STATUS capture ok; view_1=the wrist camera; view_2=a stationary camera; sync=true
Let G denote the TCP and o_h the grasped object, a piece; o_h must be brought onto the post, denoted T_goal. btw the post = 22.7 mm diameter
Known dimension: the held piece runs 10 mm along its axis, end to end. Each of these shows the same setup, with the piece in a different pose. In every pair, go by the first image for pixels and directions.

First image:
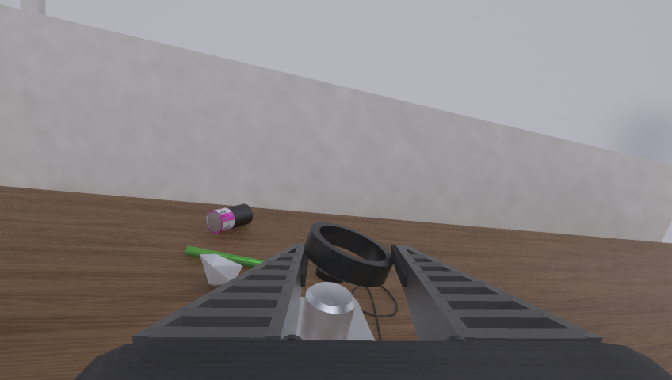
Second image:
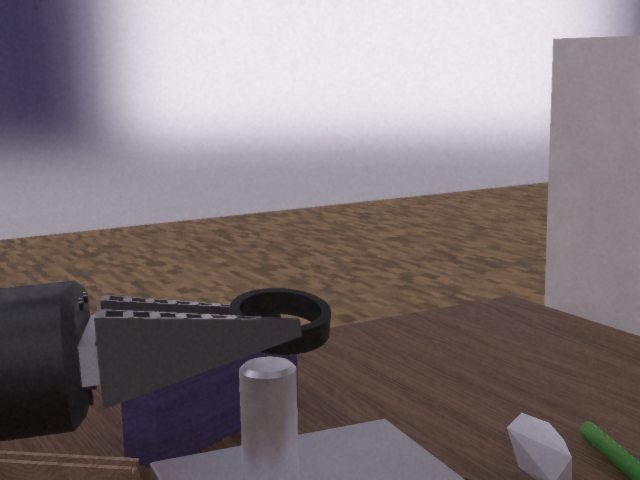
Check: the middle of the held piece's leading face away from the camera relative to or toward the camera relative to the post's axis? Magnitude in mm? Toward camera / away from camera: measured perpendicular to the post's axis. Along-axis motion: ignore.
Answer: Away, 4.9 mm

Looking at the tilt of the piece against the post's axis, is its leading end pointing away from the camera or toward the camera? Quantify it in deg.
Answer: Toward, 4 deg

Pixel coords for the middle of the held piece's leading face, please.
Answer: [344, 261]

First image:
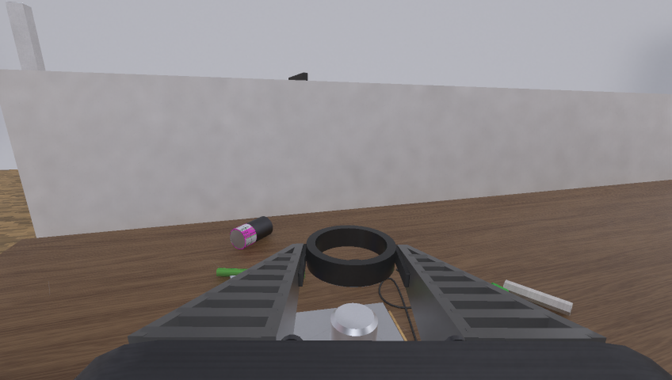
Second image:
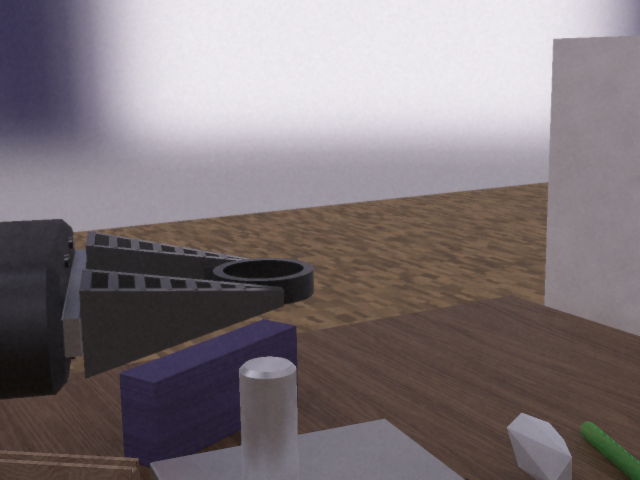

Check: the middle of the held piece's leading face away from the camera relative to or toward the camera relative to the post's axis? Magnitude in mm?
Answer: Toward, 0.4 mm

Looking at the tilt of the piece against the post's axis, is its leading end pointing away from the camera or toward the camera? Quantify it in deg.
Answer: 0 deg

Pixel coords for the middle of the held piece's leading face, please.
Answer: [350, 262]

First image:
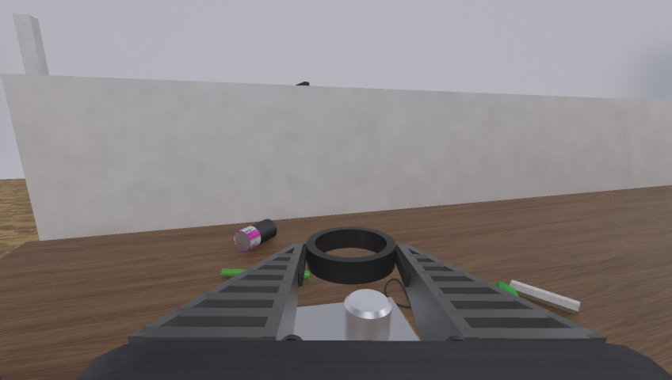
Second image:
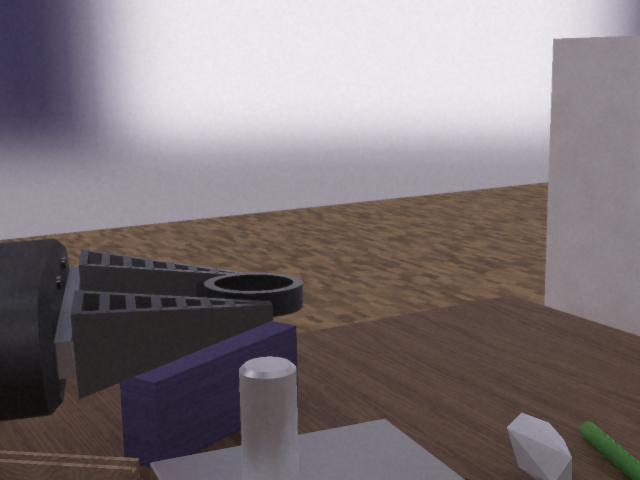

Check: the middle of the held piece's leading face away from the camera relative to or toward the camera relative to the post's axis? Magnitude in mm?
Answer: Toward, 4.4 mm

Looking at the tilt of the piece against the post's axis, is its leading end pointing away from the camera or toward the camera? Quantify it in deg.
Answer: Toward, 1 deg

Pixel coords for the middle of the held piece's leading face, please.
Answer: [350, 262]

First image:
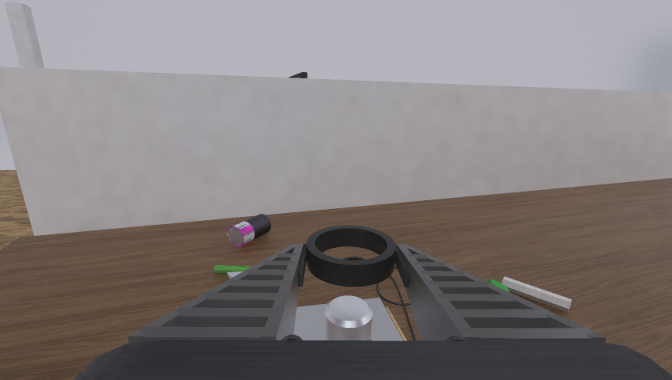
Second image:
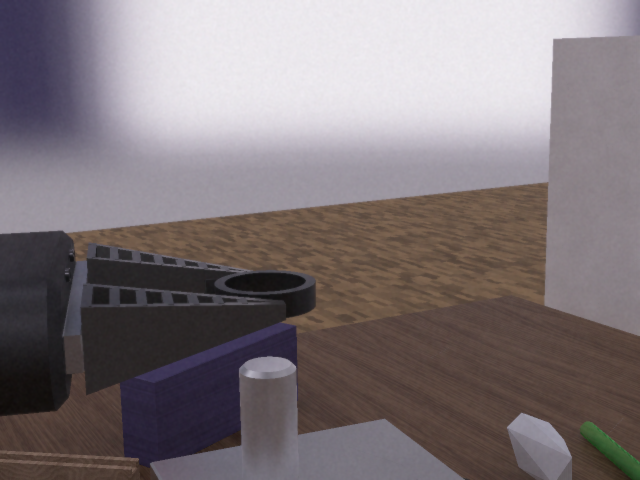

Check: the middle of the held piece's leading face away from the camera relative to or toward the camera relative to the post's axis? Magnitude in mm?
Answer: 0.0 mm

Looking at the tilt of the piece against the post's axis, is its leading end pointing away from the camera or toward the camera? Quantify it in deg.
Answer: 0 deg

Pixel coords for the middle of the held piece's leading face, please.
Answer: [350, 262]

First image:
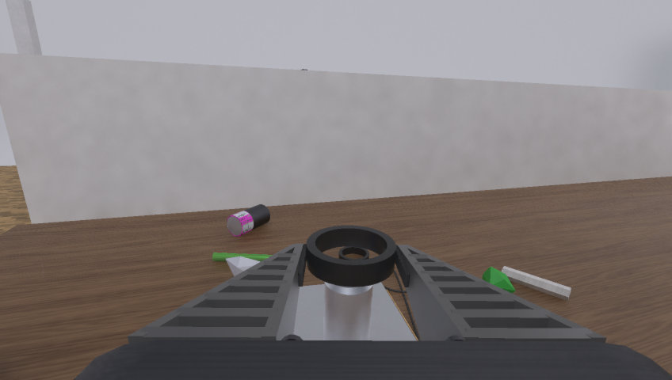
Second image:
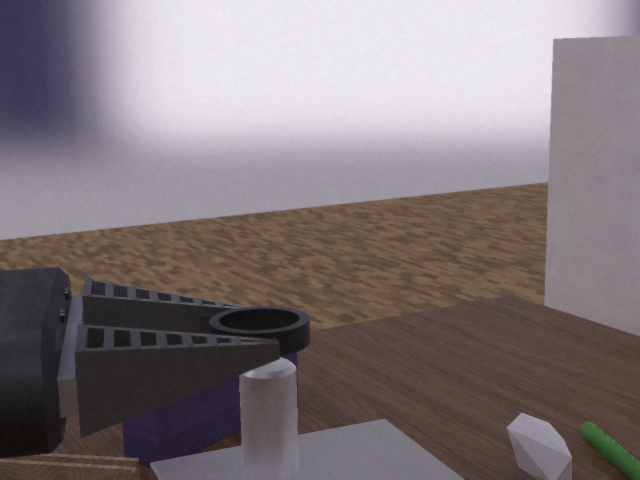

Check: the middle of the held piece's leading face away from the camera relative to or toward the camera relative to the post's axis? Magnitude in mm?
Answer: Toward, 2.7 mm

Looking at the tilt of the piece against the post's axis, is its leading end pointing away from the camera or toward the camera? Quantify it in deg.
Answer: 0 deg

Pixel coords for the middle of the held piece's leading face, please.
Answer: [350, 262]
